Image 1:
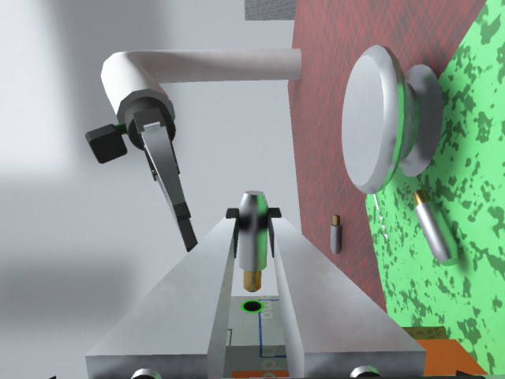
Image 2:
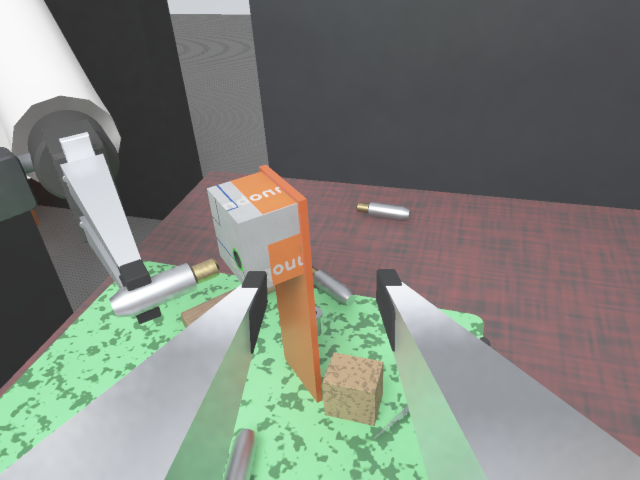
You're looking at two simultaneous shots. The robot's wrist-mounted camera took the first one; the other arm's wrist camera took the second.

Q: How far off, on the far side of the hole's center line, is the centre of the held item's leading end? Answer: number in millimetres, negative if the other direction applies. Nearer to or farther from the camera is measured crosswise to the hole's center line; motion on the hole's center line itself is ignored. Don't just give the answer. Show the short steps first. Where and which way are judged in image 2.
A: Image 2: tip at (217, 266), hole at (237, 259)
Image 1: tip at (252, 288), hole at (252, 306)
Let g be the gap along the axis, d the offset away from image 2's camera, and s the offset downward in image 2
s ≈ -0.5 mm
In image 2 it looks 10.8 mm out along the axis: 0.97 g + 0.24 d = 10.8
In image 1 it looks 8.9 mm out along the axis: 0.85 g - 0.43 d + 0.31 s = 8.9
Solving: g = 11.0 mm, d = 0.6 mm
So: 0.6
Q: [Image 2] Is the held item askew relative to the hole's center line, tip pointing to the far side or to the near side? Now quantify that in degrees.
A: near side, 1 deg
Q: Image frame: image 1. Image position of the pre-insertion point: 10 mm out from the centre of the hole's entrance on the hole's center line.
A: (252, 289)
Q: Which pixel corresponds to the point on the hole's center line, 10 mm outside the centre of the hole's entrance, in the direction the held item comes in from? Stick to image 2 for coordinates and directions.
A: (219, 266)
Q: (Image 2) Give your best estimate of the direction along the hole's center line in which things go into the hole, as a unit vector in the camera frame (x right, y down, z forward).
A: [0.86, -0.33, 0.39]
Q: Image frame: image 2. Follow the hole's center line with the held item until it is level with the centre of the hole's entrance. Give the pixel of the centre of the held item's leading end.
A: (237, 258)
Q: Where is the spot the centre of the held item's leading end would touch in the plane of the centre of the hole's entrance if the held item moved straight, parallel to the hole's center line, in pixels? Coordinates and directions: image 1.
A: (252, 307)
